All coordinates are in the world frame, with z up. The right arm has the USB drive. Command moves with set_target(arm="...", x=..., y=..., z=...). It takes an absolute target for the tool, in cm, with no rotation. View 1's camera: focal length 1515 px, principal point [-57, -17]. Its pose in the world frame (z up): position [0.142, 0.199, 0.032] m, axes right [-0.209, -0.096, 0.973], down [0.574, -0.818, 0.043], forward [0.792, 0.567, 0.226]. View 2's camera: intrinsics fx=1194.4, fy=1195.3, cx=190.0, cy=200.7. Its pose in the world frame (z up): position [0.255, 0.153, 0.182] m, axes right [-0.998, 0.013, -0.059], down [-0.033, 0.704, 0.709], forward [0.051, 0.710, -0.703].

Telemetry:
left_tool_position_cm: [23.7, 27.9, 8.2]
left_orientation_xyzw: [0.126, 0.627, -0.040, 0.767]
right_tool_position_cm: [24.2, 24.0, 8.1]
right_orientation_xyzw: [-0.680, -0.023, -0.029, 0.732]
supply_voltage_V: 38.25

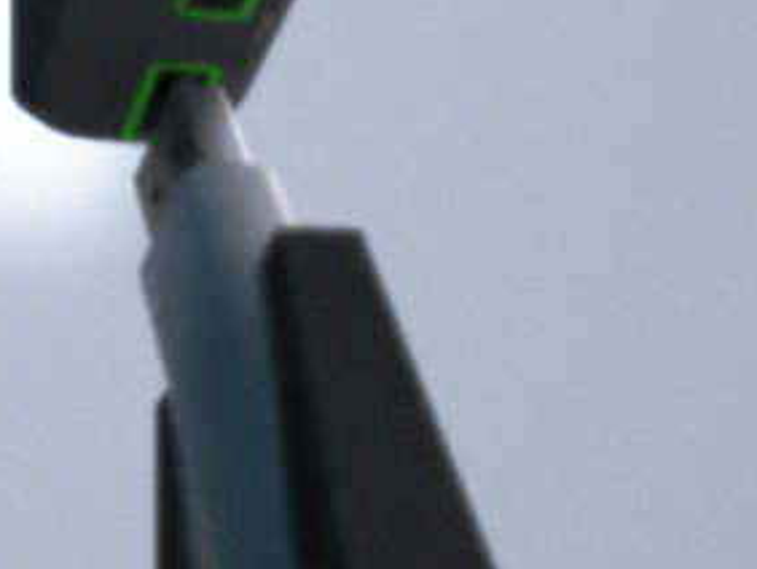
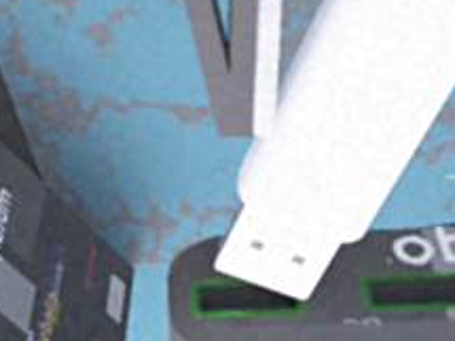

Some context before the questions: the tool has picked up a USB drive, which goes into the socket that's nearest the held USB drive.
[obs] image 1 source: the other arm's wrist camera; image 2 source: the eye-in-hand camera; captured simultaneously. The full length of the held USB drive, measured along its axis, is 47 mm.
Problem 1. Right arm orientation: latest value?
[-0.680, -0.023, -0.029, 0.732]

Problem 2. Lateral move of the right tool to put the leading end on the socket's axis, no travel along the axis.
set_target(arm="right", x=24.4, y=24.0, z=8.1)

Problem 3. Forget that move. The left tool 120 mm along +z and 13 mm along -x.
set_target(arm="left", x=22.4, y=27.9, z=20.2)
